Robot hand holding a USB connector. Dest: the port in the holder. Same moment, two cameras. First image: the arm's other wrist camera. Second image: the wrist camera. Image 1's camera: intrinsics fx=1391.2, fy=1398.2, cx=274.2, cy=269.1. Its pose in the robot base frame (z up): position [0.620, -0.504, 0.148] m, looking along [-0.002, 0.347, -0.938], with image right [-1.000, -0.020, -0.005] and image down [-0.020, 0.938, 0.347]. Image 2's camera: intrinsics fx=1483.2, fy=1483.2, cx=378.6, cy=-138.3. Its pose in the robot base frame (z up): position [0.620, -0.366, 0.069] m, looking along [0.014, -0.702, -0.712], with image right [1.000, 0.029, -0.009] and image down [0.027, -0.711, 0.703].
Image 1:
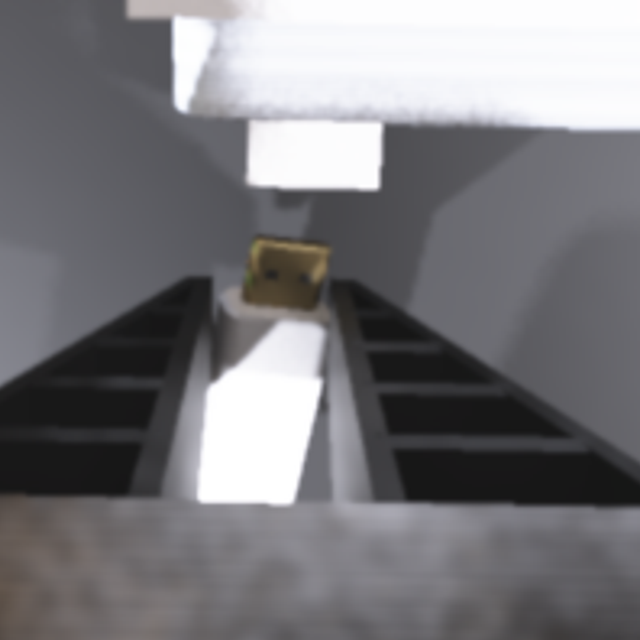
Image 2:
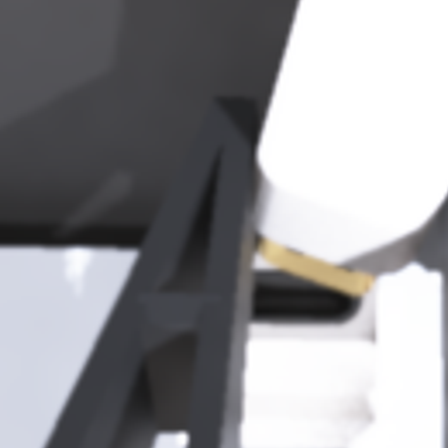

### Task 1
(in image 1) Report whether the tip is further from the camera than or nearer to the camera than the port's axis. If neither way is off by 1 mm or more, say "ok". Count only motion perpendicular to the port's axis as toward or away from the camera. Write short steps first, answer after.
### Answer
Image 1: tip at [292, 241], port at [312, 176]
Image 2: tip at [315, 266], port at [292, 297]
Let g be the gap along the axis, d the offset away from image 1's camera, and s the offset to the right in image 1
s ≈ -1.7 mm
In image 1 it looks 6.6 mm out along the axis: 0.96 g - 0.28 d = 6.6
In image 2 it looks 2.0 mm out along the axis: 0.49 g + 0.87 d + 0.04 s = 2.0
Solving: g = 6.5 mm, d = -1.3 mm
Answer: Nearer

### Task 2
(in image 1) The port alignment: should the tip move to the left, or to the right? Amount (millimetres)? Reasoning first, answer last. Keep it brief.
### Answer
Tip at [292, 241], port at [312, 176]
Gap along the axis ≈ 6.5 mm
Pushed straight in, it lands at [294, 179]
Its miss has a component of 17.5 px to the left
Scale that way ≈ 10.02 px/mm
Offset = 17.5 / 10.02 = 1.7 mm
Answer: Right, 1.7 mm

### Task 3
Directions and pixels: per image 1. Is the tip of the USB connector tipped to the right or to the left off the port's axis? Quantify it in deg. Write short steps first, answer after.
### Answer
Tip at [292, 241]
20 mm back along its center line: [253, 416]
If it were straight, that would be at [288, 420]
The difference has a component of 35.3 px to the left
At about 9.43 px/mm, that's 35.3 / 9.43 = 3.7 mm
Its back end leans asin(3.7 / 20) = 11° that way, so its tip points to the right
Answer: Right, 11 degrees

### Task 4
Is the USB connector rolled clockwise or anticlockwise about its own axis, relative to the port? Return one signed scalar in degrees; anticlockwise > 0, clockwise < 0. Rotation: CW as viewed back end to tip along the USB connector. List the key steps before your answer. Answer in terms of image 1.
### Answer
Across its tip, its midline runs from [254, 237] to [331, 246]
Matched to the port, that would run from [253, 233] to [332, 249]
So it's rolled about 14° clockwise
Answer: -14

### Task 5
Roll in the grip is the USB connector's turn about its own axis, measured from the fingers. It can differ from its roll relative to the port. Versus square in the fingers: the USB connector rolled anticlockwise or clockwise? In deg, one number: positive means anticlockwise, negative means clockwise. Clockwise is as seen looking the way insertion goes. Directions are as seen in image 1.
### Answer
-14
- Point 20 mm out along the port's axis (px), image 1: [306, 360]
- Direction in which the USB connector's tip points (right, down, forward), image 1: [0.21, -0.92, -0.34]
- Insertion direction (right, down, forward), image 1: [0.02, -0.94, -0.35]
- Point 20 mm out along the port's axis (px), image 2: [288, 137]
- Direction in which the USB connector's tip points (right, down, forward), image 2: [-0.22, 0.70, 0.69]
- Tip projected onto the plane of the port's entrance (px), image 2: [316, 312]

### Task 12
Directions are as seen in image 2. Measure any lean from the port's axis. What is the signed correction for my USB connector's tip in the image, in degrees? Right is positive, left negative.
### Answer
11°

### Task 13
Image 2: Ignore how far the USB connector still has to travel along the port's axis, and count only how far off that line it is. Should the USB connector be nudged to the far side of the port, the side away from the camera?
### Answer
Yes

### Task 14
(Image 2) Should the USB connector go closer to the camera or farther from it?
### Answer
Farther
